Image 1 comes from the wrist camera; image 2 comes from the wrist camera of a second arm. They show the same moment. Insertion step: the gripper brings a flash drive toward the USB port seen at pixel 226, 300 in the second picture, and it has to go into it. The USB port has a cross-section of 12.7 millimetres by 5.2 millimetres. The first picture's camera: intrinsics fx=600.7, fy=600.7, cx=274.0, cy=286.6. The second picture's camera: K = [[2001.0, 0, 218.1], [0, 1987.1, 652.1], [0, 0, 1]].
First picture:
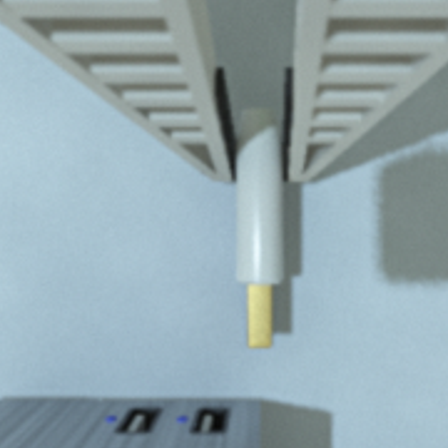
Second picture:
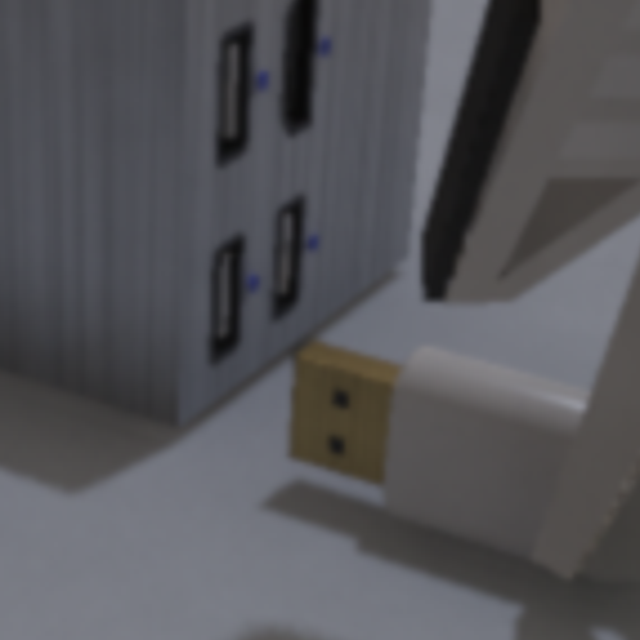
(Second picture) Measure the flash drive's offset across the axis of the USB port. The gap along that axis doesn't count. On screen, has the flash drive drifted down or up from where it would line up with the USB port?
Down
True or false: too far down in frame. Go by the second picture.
True
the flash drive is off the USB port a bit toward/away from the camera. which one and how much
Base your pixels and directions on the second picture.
toward, 6 mm
